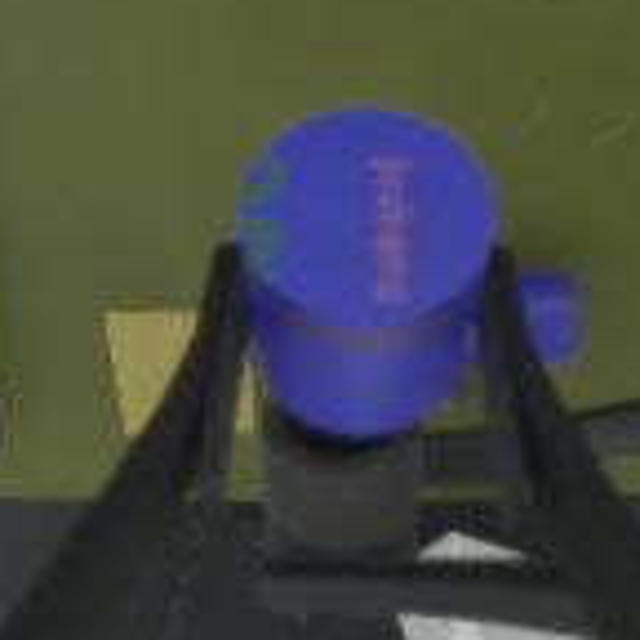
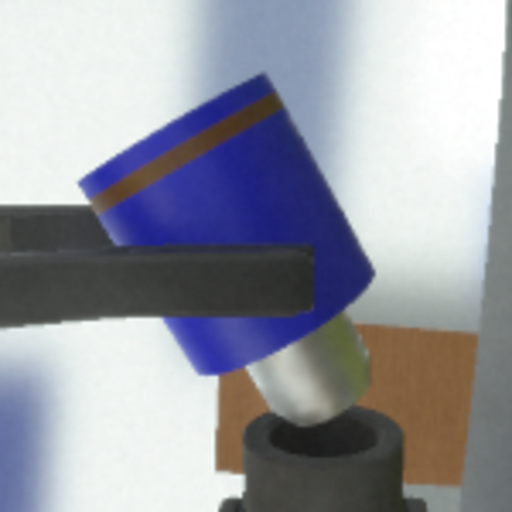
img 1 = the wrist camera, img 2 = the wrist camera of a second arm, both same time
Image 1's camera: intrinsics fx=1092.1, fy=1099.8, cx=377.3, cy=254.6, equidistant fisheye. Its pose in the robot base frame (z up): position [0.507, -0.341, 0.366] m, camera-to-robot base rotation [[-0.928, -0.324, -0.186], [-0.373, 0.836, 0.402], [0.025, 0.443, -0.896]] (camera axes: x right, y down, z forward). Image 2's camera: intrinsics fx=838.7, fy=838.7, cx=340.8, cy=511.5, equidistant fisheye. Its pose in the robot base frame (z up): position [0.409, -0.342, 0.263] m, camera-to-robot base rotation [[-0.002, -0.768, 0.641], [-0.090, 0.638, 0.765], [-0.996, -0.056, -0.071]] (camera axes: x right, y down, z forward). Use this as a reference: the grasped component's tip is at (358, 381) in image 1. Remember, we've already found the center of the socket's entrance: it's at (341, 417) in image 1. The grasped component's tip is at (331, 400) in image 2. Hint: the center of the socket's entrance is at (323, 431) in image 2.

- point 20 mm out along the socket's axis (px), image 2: (324, 267)
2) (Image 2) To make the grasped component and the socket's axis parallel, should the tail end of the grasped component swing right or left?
right
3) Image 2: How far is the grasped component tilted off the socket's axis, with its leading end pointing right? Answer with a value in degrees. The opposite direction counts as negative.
+28
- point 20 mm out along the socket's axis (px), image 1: (340, 273)
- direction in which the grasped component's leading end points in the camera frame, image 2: [0.46, 0.76, 0.46]
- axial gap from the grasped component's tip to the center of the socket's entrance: 5 mm
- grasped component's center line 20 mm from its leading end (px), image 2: (244, 251)
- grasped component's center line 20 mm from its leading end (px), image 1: (362, 297)
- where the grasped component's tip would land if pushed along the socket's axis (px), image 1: (358, 413)
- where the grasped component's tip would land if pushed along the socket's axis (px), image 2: (330, 438)
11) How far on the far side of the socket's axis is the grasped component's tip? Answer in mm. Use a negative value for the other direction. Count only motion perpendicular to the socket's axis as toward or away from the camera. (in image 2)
-2
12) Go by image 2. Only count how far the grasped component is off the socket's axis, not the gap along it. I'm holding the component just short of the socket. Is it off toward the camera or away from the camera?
It's off toward the camera.
